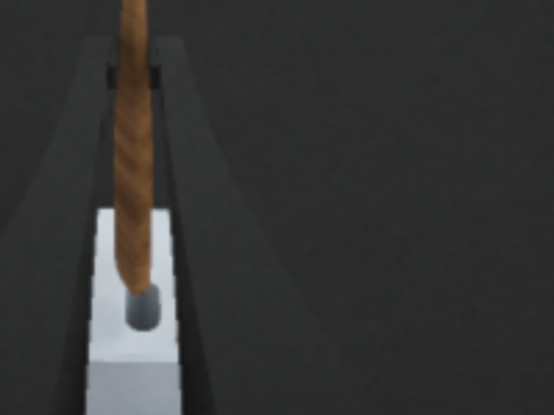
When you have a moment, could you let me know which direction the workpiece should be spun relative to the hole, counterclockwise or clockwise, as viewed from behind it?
Clockwise

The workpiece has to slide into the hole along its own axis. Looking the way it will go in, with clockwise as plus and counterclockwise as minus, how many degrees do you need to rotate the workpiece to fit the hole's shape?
+24°

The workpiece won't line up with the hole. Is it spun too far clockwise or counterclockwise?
It's spun 24° too far counterclockwise.

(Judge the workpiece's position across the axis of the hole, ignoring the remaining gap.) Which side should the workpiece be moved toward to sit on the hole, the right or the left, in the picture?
right

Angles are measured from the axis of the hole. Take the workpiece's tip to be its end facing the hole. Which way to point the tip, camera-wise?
Away from the camera.

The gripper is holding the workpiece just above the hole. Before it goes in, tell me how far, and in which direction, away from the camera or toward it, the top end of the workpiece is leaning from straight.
10 degrees, away from the camera

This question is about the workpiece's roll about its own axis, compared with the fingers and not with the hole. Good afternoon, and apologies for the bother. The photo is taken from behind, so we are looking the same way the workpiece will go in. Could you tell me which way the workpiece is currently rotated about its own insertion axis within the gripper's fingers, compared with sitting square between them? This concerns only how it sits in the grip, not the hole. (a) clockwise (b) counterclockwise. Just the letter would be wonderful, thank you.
b

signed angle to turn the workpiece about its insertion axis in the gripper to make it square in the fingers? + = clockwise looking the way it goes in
+24°
